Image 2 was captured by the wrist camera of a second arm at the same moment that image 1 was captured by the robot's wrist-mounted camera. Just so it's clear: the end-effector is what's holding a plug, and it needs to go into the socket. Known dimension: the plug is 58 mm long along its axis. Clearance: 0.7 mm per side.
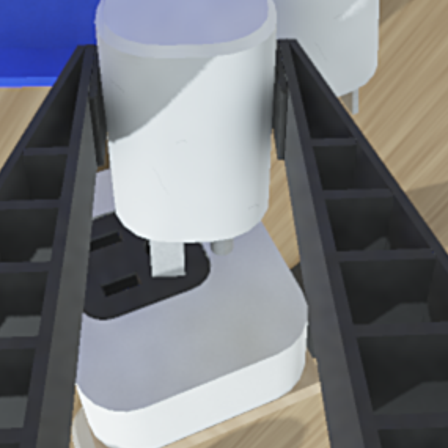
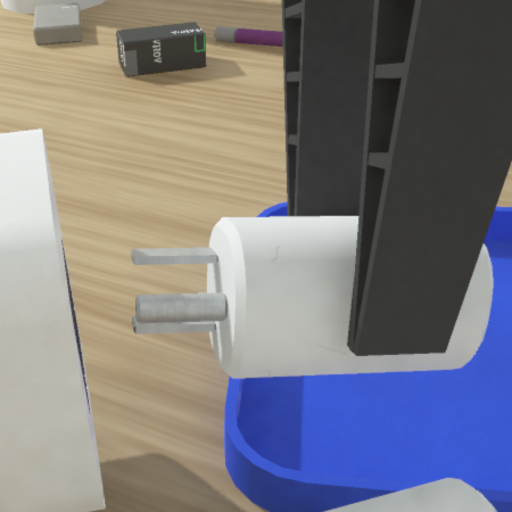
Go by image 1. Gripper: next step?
Swing the plug's rear end 3 deg left and 6 deg towards the camera, pivoting on its leading end. Turn it 20 deg counterclockwise, as seen from its rear end. Move the plug 12.7 mm left and 9.4 mm away from the camera. Then guide it straight in.
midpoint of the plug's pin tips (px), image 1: (193, 249)
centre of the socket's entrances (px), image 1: (134, 254)
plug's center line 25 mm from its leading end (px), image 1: (190, 158)
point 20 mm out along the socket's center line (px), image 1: (123, 196)
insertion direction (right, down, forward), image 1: [0.06, 0.72, 0.69]
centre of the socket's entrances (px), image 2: (75, 326)
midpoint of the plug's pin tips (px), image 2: (134, 299)
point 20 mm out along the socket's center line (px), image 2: (176, 310)
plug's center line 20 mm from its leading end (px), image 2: (246, 296)
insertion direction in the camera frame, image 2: [-0.98, 0.16, -0.12]
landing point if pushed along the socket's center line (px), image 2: (71, 308)
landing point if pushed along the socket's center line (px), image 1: (196, 279)
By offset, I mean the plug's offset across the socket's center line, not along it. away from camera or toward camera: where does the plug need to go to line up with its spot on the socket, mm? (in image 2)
away from camera, 15.5 mm
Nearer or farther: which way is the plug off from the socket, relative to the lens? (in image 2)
Nearer
